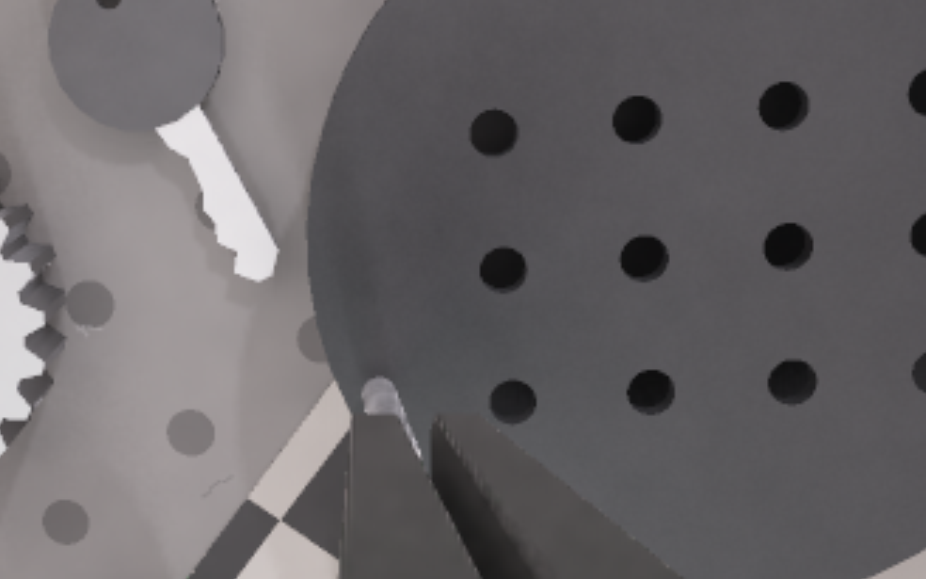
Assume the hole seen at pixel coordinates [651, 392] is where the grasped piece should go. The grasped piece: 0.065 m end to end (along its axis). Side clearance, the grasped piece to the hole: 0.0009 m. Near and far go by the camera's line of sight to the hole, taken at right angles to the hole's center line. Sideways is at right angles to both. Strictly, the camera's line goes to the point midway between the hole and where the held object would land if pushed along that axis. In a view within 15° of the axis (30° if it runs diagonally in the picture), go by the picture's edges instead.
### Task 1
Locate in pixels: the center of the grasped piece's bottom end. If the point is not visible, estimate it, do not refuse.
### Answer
(378, 392)
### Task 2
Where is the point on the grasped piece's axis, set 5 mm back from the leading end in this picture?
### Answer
(382, 403)
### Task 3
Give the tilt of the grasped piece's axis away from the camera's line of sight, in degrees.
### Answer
17°
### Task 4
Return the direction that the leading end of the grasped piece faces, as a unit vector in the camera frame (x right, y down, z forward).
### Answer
[0.00, -0.17, 0.98]
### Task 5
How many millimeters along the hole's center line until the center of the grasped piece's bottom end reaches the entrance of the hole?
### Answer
1.6 mm
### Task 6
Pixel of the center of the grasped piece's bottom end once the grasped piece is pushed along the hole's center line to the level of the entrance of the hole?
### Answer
(378, 389)
